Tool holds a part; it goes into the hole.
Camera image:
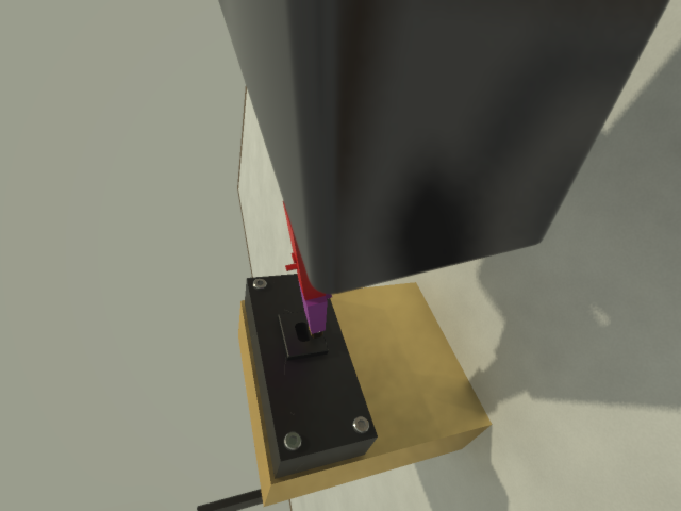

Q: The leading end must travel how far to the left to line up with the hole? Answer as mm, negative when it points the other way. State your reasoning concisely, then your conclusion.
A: Leading end at [315, 329], hole at [302, 331]
Gap along the axis ≈ 2.6 mm
Pushed straight in, it lands at [314, 332]
Its miss has a component of 11.4 px to the right
Scale that way ≈ 2.25 px/mm
Offset = 11.4 / 2.25 = 5.1 mm
Answer: 5.1

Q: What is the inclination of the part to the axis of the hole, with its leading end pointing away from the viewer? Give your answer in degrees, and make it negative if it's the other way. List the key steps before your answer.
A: Leading end at [315, 329]
30 mm back along its center line: [312, 287]
If it were straight, that would be at [328, 286]
The difference has a component of 4.8 px toward the viewer
At about 1.96 px/mm, that's 4.8 / 1.96 = 2.4 mm
Its back end leans asin(2.4 / 30) = 5° that way, so its leading end points away from the viewer
Answer: 5

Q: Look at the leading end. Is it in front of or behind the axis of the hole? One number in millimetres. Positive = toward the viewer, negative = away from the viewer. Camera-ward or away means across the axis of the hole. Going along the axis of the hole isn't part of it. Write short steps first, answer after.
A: Leading end at [315, 329], hole at [302, 331]
Gap along the axis ≈ 2.6 mm
Pushed straight in, it lands at [314, 332]
Its miss has a component of 2.3 px away from the viewer
Scale that way ≈ 1.91 px/mm
Offset = 2.3 / 1.91 = 1.2 mm
Answer: -1.2

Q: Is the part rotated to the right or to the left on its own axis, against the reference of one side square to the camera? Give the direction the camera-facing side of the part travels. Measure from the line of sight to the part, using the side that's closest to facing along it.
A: right

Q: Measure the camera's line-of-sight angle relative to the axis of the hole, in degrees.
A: 34 degrees

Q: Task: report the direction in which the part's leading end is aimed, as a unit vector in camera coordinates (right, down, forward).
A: [0.00, 0.68, 0.73]

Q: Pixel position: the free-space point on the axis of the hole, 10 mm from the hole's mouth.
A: [306, 318]

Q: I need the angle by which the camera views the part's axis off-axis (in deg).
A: 32 degrees

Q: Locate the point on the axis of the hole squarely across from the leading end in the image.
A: [303, 328]
